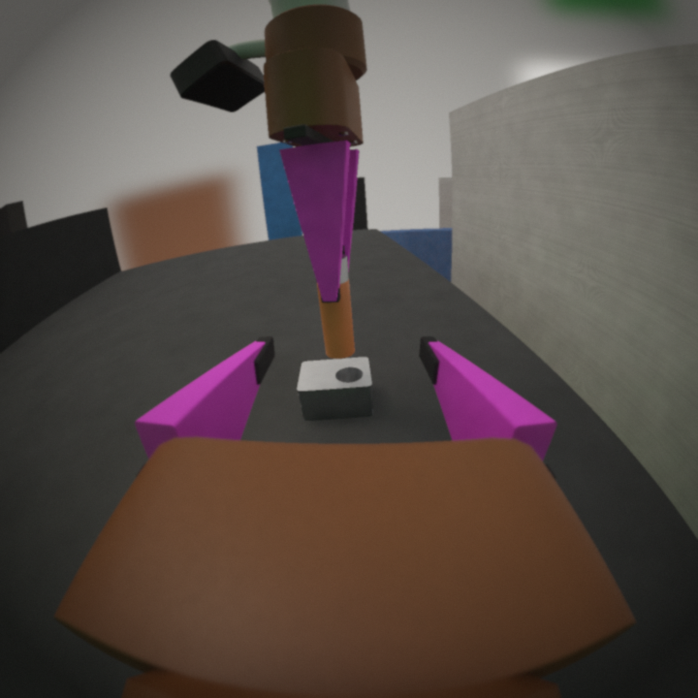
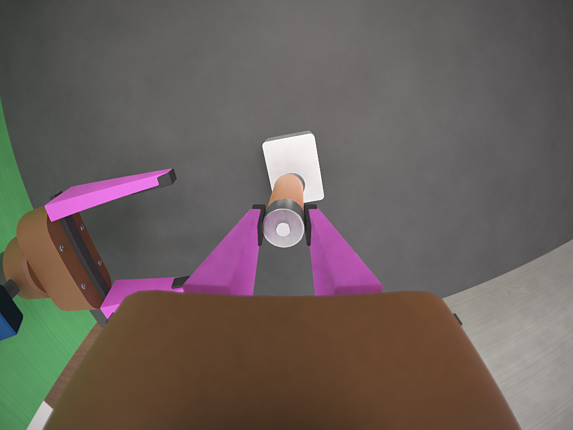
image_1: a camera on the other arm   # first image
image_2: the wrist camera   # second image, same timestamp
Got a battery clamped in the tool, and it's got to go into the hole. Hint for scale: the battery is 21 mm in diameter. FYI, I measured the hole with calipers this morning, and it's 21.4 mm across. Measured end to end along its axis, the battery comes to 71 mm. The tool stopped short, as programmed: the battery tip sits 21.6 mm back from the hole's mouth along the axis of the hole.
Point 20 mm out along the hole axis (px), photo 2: (292, 193)
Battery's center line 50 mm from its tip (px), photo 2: (285, 213)

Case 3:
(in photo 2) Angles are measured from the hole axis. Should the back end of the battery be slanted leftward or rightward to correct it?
It should be slanted rightward.
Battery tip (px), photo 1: (340, 351)
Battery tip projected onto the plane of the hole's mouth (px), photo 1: (342, 376)
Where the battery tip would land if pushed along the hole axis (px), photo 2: (288, 180)

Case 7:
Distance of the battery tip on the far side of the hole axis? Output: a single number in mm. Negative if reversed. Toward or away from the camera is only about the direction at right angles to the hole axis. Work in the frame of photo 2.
-4

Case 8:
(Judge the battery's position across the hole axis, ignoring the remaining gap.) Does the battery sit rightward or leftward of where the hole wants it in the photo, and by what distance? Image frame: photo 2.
Leftward, 3 mm

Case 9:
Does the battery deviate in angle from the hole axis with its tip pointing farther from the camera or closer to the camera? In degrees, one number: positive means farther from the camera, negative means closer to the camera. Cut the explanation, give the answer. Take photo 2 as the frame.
0.0
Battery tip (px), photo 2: (288, 188)
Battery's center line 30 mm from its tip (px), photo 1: (336, 314)
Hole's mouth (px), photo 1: (349, 374)
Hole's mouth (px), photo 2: (291, 185)
